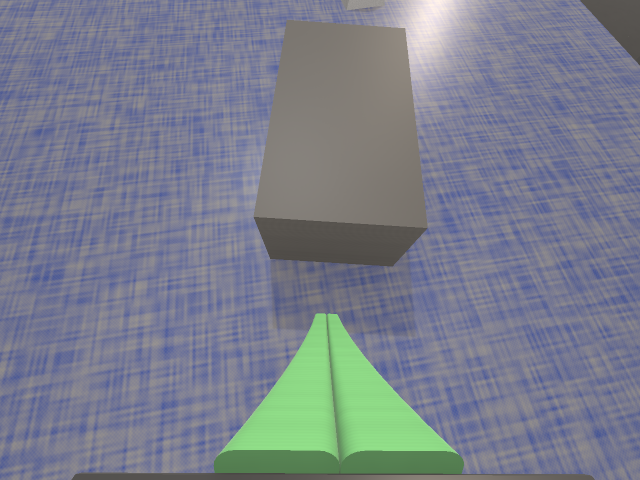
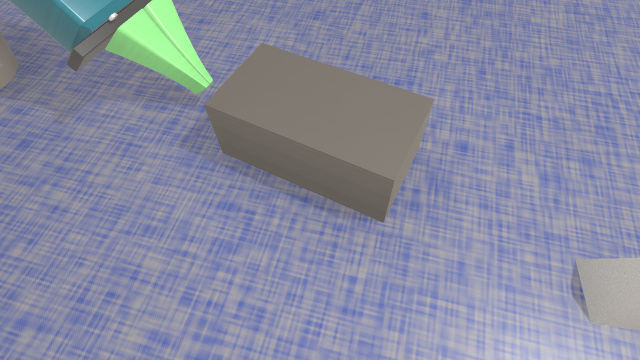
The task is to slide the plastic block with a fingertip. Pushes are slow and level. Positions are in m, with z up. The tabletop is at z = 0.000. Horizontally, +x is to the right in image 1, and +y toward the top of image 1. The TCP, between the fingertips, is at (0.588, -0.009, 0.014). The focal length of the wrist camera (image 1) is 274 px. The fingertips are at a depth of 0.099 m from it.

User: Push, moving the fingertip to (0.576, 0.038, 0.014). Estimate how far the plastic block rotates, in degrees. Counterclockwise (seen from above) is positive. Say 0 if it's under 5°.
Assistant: -9

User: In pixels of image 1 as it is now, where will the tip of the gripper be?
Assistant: (296, 213)

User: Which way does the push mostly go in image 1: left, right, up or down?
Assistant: up
